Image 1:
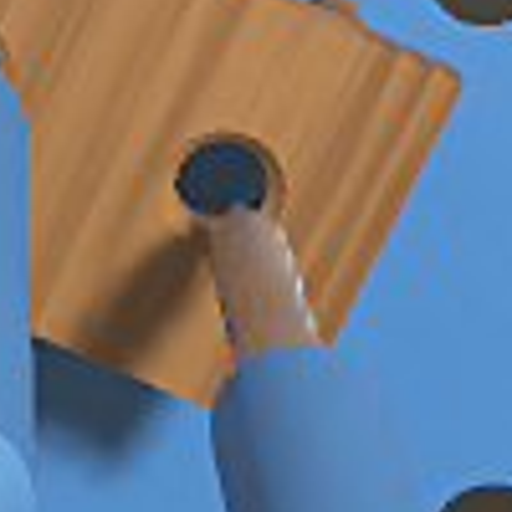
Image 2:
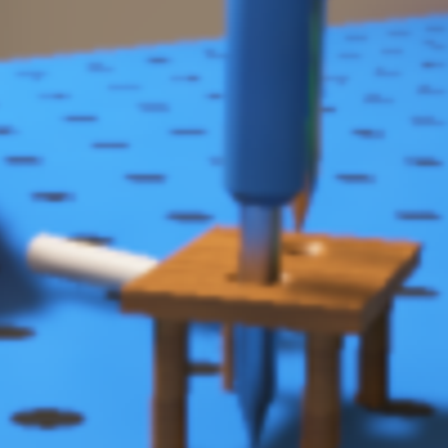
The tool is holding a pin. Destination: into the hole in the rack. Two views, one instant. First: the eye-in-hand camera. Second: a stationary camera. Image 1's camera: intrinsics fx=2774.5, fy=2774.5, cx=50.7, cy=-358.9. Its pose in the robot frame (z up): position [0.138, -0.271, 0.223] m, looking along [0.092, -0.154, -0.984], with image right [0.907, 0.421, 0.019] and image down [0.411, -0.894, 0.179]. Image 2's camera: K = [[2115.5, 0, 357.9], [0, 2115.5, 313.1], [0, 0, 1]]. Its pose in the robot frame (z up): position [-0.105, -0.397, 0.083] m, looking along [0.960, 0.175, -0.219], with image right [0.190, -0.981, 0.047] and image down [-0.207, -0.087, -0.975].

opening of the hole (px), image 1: (222,191)
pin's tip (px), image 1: (235,207)
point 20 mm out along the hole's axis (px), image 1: (246,301)
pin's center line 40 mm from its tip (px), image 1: (308,458)
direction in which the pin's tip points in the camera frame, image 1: [-0.04, -0.18, 0.98]
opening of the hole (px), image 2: (296,248)
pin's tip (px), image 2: (298,231)
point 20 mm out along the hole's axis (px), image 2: (302,109)
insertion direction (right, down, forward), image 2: [-0.05, 0.97, 0.22]
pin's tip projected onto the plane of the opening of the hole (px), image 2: (297,247)
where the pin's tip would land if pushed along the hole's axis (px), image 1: (232,196)

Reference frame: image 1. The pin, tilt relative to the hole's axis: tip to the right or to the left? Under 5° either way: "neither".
neither

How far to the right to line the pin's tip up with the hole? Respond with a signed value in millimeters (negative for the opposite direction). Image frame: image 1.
-0.7

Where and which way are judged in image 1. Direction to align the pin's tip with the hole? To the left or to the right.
left
